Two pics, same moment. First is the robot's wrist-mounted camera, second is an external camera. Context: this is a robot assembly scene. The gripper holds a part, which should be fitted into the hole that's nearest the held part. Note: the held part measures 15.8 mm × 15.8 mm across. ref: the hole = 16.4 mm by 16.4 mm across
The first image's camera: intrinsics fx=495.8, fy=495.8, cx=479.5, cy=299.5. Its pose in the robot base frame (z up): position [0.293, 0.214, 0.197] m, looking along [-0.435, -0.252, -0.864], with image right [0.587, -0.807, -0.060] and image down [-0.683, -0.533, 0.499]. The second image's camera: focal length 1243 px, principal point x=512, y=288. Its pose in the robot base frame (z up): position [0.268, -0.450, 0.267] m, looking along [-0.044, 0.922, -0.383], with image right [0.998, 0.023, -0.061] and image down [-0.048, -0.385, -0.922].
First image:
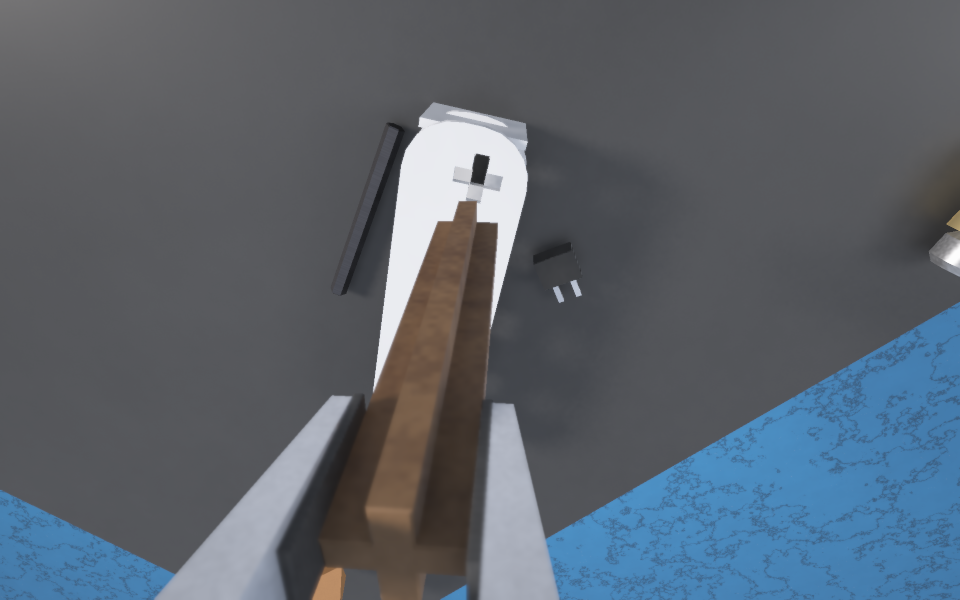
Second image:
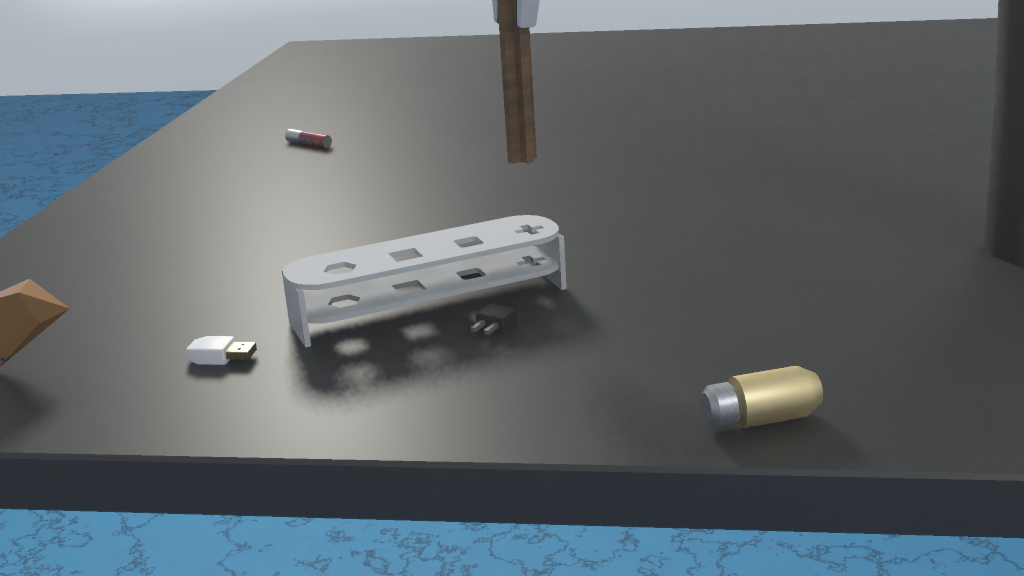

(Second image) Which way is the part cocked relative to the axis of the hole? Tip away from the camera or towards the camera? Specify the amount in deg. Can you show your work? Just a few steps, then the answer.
If it were straight, the part would be seen about 73° from end-on
It's seen about 73° from end-on
Its rear end leans 73 - 73 = 0°
Answer: 0 deg

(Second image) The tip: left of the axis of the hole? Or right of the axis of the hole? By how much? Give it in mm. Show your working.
Tip at x=522, y=160, hole at x=529, y=229
Gap along the axis ≈ 40.2 mm
Pushed straight in, it lands at x=526, y=230
Its miss has a component of 2.7 px left
Scale that way ≈ 1.82 px/mm
Offset = 2.7 / 1.82 = 1.5 mm
Answer: Left, 1.5 mm

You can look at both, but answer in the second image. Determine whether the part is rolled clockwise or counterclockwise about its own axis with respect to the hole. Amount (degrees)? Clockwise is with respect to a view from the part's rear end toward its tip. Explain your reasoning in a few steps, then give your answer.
Across its tip, its midline runs from x=510, y=163 to x=534, y=157
Matched to the hole, that would run from x=508, y=162 to x=535, y=157
So it's rolled about 11° counterclockwise
Answer: Counterclockwise, 11 deg

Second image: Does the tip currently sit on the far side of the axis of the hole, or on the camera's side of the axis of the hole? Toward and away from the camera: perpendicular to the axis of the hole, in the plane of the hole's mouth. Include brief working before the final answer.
The second image: tip at x=522, y=160, hole at x=529, y=229
The first image: tip at x=468, y=229, hole at x=477, y=179
Let g be the gap along the axis, d the offset away from the second image's camera, and s the offset to the right in the second image
s ≈ -1.5 mm
In the second image it looks 37.4 mm out along the axis: 0.94 g + 0.34 d = 37.4
In the first image it looks 0.4 mm across the axis (right is positive): -0.93 d + 0.37 s = 0.4
Solving: g = 40.2 mm, d = -1.0 mm
Answer: Camera's side

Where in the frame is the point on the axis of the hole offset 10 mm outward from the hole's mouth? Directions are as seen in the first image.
x=475, y=188

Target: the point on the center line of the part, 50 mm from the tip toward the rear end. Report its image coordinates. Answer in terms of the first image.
x=444, y=335

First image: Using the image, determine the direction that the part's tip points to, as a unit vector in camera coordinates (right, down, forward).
[0.06, -0.50, 0.86]

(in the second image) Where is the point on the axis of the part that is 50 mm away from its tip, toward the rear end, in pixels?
x=516, y=68

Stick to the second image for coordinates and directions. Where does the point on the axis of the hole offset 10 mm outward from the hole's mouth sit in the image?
x=528, y=212

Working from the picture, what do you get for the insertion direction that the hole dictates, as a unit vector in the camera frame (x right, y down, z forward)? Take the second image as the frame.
[0.06, 0.92, 0.38]

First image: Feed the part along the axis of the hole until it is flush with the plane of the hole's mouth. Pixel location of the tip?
x=477, y=184

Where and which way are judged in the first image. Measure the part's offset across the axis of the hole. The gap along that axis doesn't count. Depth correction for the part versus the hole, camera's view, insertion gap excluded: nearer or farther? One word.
nearer

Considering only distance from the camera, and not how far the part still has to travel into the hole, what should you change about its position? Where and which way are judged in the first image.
Move it closer to the camera
